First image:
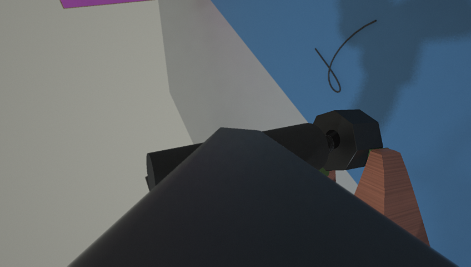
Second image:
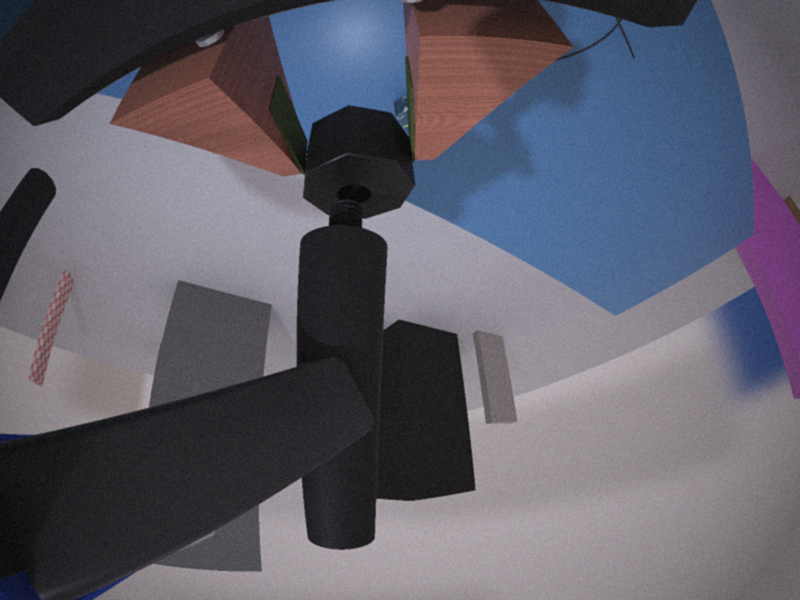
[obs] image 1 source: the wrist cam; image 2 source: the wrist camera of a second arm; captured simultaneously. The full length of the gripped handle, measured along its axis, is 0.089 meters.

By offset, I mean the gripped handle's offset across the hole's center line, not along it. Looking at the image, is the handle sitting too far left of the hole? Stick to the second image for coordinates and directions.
Yes

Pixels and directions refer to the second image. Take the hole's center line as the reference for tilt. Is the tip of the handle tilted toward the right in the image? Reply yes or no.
yes

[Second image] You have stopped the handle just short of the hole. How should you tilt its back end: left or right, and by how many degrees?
Right, 3°

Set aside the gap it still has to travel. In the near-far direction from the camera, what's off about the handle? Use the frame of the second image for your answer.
It's too near the camera.
